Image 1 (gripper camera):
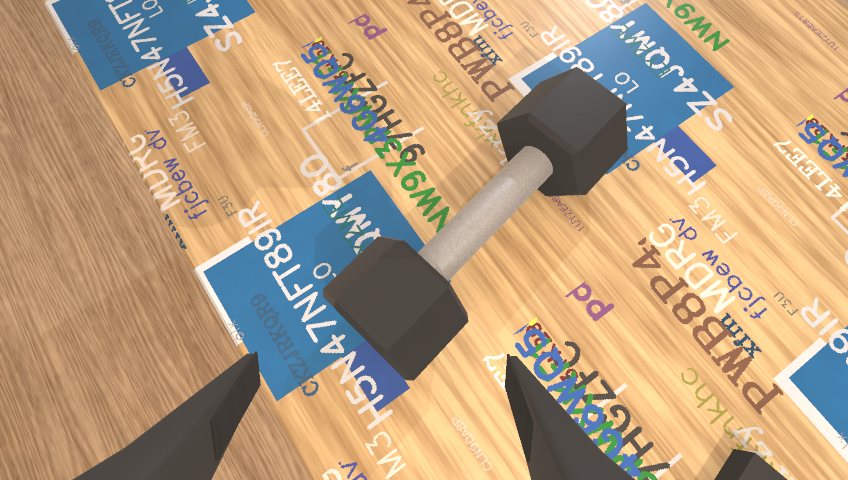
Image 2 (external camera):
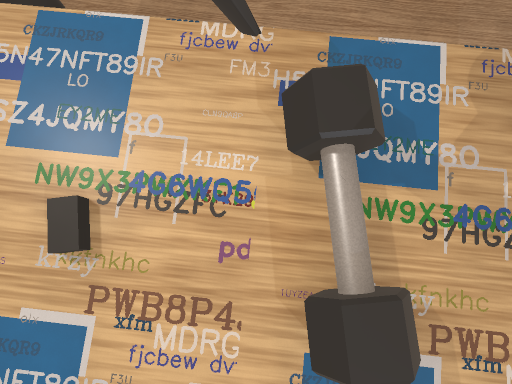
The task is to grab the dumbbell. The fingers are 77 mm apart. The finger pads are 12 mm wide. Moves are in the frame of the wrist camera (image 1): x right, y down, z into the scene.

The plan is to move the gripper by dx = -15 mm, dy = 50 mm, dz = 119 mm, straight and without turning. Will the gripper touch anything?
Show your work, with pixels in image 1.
Path of the gripper's tip: [382, 369] to [374, 399]
Height above the table: 138 mm to 8 mm
Nothing is in the way.
Answer: No

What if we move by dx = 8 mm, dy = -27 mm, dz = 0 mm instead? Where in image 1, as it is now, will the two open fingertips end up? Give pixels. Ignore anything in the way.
[285, 280] and [531, 282]

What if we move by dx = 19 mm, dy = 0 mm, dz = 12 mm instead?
[329, 358] and [556, 360]
